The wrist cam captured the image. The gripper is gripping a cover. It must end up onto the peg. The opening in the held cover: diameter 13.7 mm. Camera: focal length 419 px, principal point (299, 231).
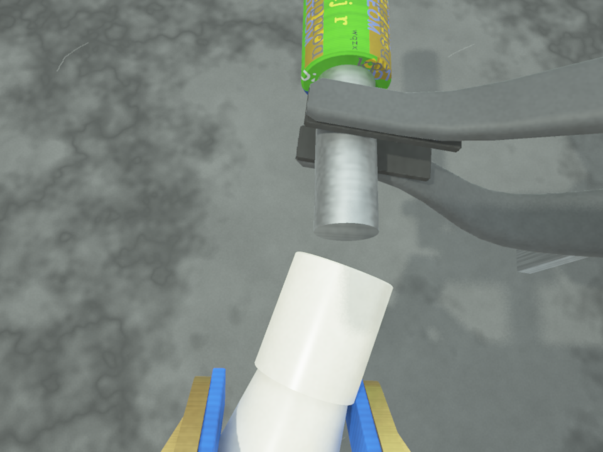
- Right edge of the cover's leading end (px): (393, 286)
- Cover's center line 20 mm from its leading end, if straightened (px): (344, 378)
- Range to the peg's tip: 8.2 cm
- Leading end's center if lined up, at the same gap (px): (346, 267)
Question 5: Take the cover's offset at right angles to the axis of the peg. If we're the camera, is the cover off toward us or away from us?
away from us
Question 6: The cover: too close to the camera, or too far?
Too far
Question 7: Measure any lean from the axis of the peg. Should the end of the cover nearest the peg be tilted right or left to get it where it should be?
left
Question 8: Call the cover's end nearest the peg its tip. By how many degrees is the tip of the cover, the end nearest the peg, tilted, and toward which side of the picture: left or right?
20° to the right
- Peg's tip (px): (346, 232)
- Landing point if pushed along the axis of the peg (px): (343, 234)
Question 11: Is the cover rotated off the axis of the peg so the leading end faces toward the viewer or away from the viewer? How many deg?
7 deg toward
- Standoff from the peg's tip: 7 mm
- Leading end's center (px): (343, 269)
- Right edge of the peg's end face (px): (378, 232)
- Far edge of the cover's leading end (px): (345, 273)
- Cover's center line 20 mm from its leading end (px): (308, 368)
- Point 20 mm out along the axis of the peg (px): (346, 338)
